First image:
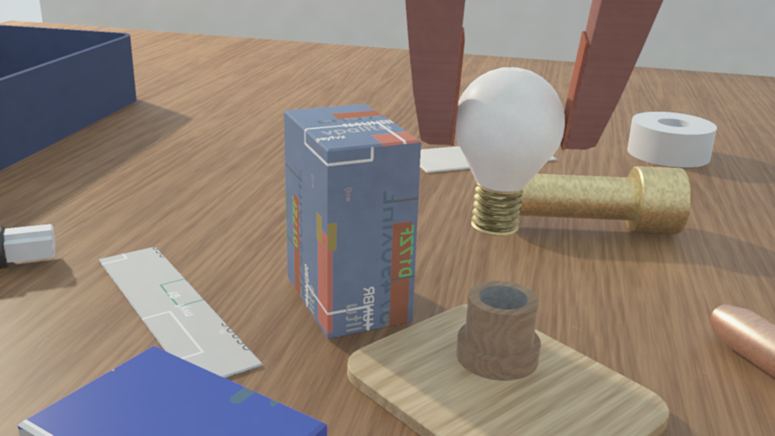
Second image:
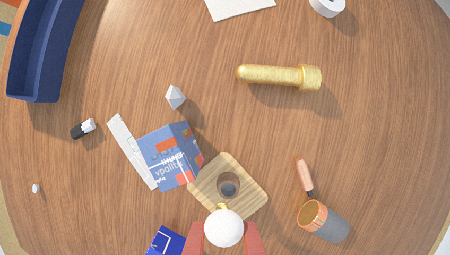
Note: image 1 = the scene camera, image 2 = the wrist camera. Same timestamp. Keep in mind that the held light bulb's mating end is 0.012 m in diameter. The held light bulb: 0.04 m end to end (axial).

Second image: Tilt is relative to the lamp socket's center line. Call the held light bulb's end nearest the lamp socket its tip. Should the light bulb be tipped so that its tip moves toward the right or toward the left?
Its tip should move toward the right.
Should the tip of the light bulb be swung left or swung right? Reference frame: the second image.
It should be swung right.
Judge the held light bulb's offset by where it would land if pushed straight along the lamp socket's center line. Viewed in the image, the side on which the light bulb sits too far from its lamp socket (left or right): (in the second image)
Left
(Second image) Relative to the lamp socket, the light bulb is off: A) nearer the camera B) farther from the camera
B
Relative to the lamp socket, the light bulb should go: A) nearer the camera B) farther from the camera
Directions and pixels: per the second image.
A
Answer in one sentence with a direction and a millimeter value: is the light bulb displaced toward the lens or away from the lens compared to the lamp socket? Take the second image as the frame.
It is displaced 6 mm away from the lens.
